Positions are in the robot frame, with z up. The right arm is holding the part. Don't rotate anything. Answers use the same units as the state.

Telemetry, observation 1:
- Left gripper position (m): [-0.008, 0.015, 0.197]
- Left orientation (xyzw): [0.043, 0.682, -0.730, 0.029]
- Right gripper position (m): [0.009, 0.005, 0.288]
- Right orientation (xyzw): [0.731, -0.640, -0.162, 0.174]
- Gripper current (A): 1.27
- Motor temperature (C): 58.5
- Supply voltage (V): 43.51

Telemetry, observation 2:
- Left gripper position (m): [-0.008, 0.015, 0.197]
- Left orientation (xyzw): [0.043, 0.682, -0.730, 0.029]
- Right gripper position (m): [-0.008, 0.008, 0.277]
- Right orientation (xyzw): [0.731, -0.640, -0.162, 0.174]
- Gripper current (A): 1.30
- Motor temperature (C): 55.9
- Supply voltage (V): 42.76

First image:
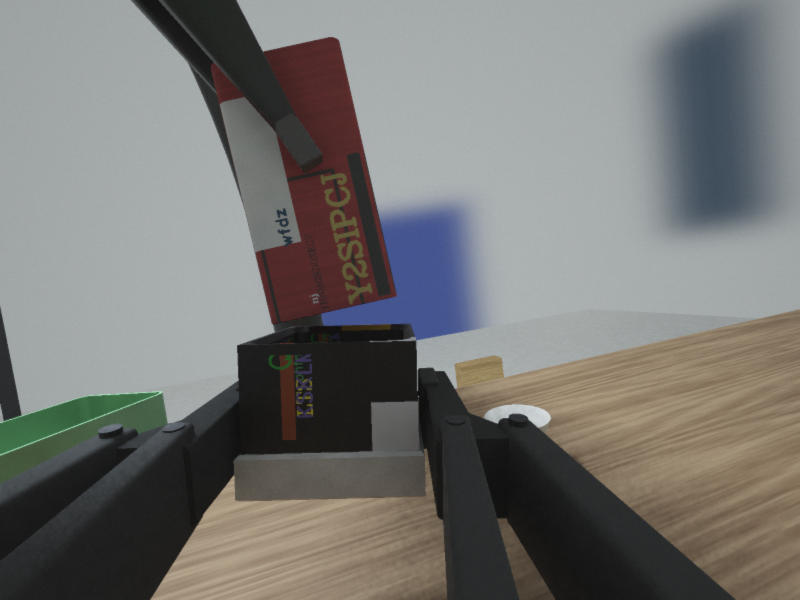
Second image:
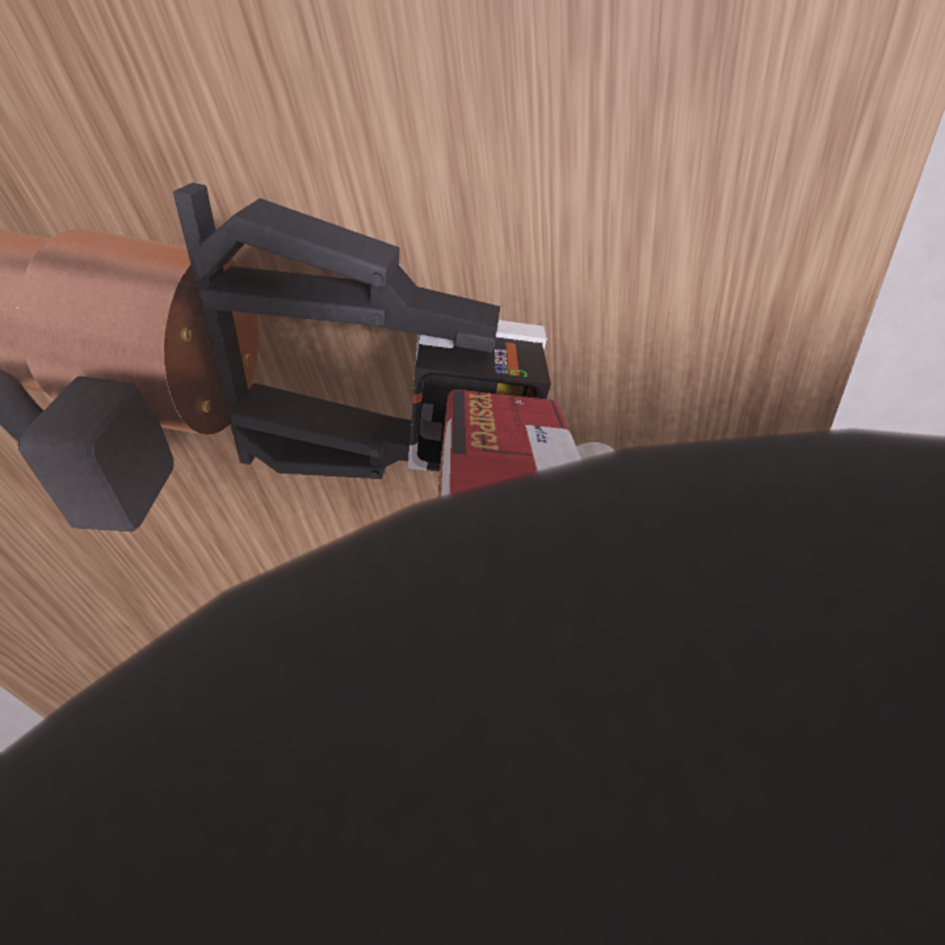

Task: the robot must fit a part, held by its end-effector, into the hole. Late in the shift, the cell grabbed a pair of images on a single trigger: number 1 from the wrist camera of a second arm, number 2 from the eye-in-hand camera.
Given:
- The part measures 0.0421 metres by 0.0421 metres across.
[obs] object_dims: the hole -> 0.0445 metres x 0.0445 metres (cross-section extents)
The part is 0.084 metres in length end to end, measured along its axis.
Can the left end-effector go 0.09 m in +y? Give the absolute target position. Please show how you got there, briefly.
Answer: Now at [-0.008, 0.015, 0.197]
Move by [0.000, 0.090, 0.000]
x: -0.008 + 0.000 = -0.008
y: 0.015 + 0.090 = 0.105
z: 0.197 + 0.000 = 0.197
Answer: [-0.008, 0.105, 0.197]
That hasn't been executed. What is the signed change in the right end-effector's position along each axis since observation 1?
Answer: [-0.017, 0.003, -0.011]
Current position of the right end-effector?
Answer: [-0.008, 0.008, 0.277]
